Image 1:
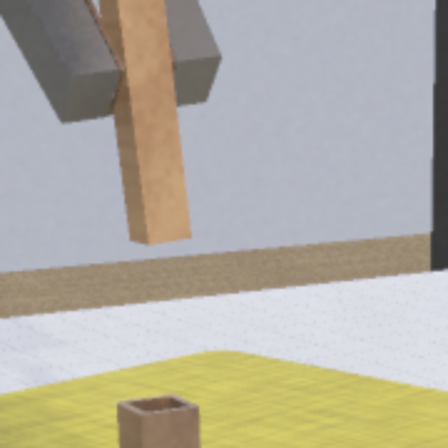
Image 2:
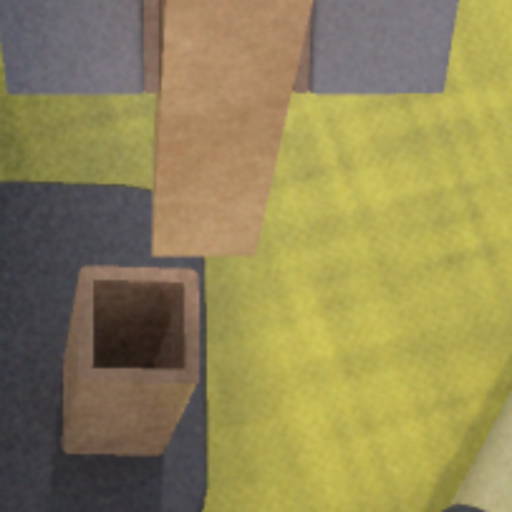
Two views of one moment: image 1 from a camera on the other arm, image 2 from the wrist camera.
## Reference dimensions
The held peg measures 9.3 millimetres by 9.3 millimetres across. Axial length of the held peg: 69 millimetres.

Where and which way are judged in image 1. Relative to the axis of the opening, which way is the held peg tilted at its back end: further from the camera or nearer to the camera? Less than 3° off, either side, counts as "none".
none
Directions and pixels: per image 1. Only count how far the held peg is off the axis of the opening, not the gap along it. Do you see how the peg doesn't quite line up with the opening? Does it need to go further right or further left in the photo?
It needs to go further left.
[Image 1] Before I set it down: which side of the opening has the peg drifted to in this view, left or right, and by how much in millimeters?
Right, 2.2 millimeters
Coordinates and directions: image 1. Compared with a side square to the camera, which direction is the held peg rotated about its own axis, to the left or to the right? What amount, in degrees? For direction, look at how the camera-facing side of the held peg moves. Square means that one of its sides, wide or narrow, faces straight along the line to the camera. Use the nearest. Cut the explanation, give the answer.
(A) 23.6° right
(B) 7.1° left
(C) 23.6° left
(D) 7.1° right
A
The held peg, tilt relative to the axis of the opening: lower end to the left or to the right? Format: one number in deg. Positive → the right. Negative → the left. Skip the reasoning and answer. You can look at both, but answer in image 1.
4.5
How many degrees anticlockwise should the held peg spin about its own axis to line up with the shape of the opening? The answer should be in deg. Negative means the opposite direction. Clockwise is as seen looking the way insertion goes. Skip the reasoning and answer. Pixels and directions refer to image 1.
0.0
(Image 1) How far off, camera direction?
2.2 mm too far from the camera.
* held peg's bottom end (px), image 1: (160, 239)
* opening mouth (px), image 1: (157, 404)
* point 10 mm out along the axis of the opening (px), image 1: (155, 355)
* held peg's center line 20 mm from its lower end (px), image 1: (147, 135)
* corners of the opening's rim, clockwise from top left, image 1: (125, 402), (169, 396), (190, 406), (145, 412)
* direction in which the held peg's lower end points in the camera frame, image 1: [0.08, 0.92, 0.37]
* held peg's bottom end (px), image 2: (203, 207)
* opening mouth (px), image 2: (139, 324)
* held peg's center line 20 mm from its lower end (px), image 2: (215, 113)
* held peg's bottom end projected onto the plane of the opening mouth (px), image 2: (164, 315)
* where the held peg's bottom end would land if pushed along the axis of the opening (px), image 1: (168, 401)
